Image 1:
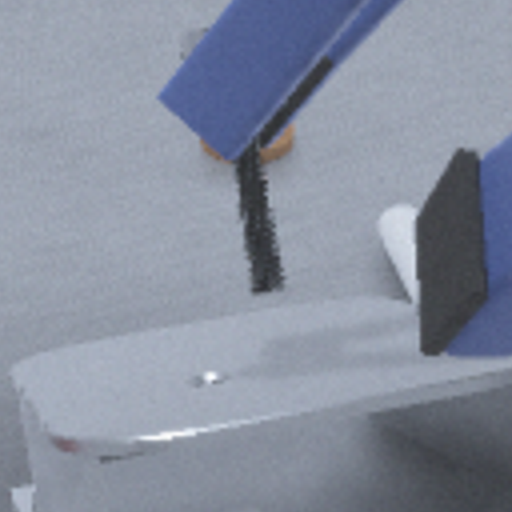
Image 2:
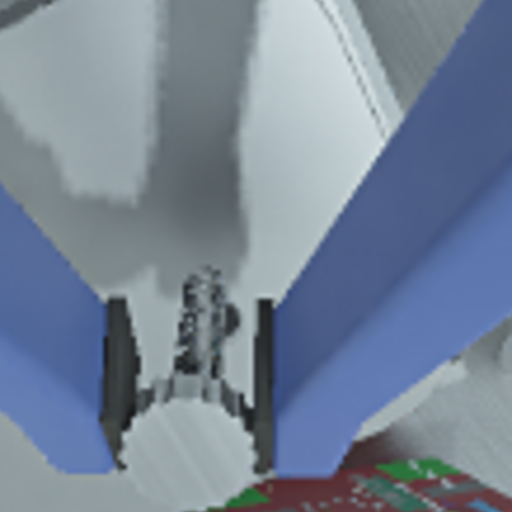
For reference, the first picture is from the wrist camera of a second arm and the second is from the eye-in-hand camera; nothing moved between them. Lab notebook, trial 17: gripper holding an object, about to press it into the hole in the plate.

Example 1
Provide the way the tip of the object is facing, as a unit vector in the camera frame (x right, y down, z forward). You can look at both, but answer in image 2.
[0.00, -0.54, 0.84]
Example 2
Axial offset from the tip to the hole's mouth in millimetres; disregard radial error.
13 mm
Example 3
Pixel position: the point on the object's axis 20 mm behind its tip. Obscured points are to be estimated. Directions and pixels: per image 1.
[248, 165]
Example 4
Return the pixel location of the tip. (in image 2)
[206, 287]
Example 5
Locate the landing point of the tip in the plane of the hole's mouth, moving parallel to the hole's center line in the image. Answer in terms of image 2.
[210, 251]
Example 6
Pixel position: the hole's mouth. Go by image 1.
[208, 379]
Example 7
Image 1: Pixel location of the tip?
[268, 291]
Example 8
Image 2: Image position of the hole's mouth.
[218, 323]
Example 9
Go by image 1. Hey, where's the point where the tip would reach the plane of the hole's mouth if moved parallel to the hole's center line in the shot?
[279, 371]
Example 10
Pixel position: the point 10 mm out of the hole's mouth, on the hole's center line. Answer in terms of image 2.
[215, 354]
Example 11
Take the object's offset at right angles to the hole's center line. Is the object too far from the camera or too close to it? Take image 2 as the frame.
Too close to the camera, by 11 mm.
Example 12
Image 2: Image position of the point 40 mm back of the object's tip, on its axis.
[189, 449]
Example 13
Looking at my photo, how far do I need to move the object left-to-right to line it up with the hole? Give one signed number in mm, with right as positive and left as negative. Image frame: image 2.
+2 mm
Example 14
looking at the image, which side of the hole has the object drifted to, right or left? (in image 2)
left
